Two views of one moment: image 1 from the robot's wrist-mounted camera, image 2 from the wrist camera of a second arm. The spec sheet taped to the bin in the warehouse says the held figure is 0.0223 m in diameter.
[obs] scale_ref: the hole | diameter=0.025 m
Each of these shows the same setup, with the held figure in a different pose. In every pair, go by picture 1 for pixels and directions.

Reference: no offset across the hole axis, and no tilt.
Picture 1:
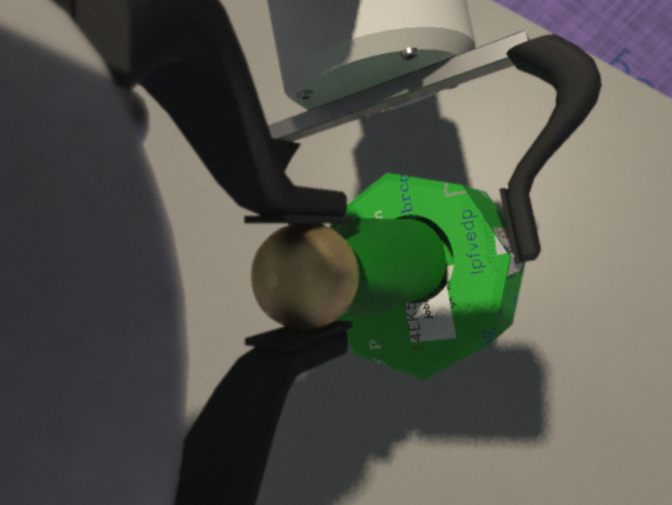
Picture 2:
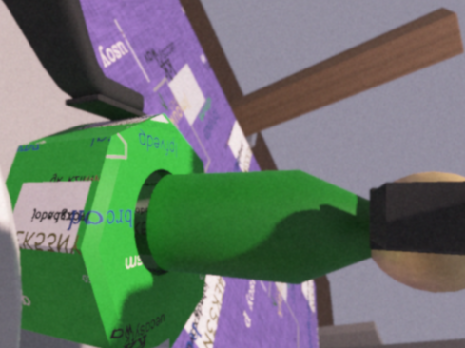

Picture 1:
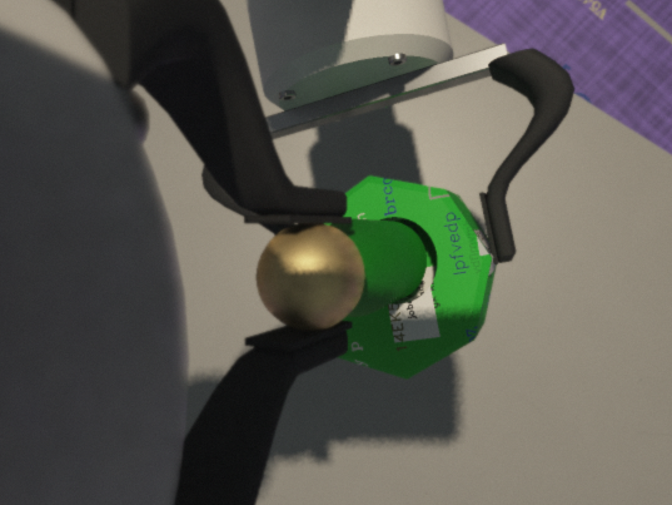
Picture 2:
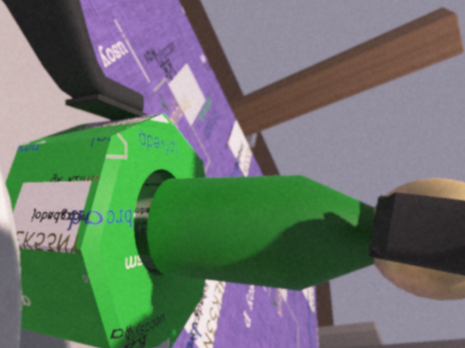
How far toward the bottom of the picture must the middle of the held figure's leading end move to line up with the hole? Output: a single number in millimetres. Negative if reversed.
+0.4
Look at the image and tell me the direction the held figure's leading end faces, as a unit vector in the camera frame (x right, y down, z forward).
[0.33, 0.01, 0.94]

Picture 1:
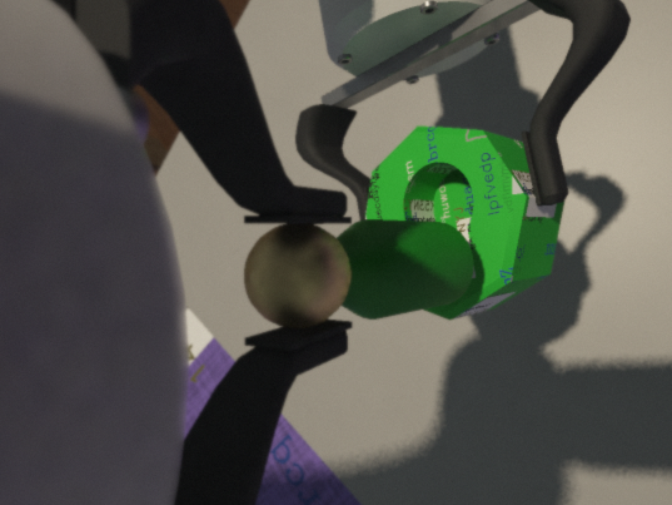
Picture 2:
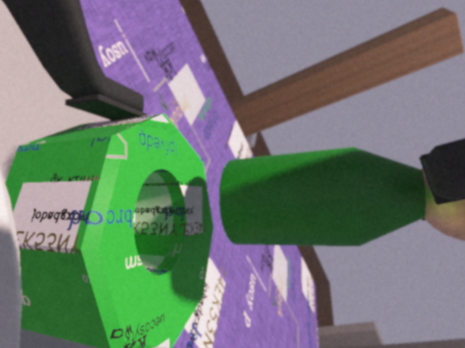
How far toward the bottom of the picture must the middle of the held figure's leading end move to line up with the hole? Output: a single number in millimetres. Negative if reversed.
-16.6
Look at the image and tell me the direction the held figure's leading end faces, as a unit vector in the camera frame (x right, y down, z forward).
[0.64, 0.02, 0.77]

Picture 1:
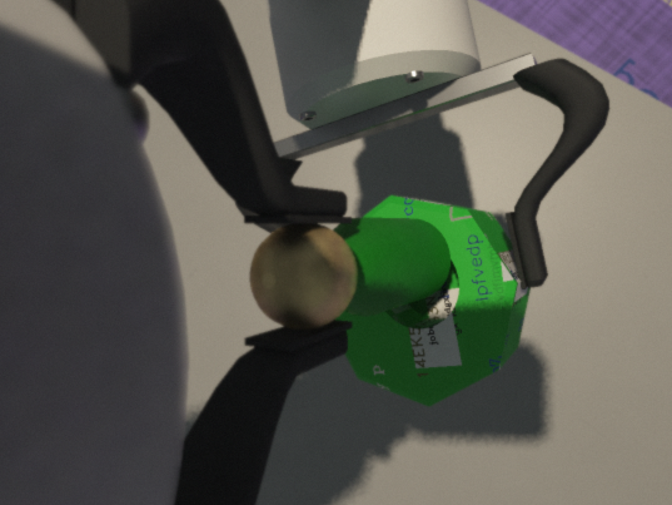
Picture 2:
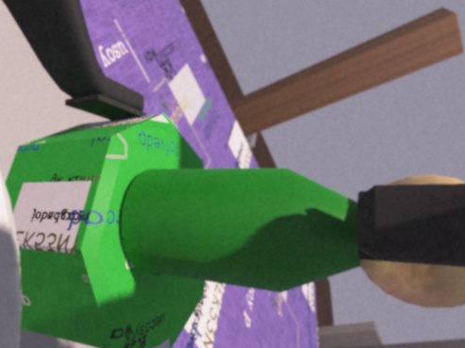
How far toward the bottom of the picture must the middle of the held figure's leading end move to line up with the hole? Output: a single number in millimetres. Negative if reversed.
+6.8
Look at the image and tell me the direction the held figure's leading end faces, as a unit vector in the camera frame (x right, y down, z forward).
[0.49, 0.00, 0.87]
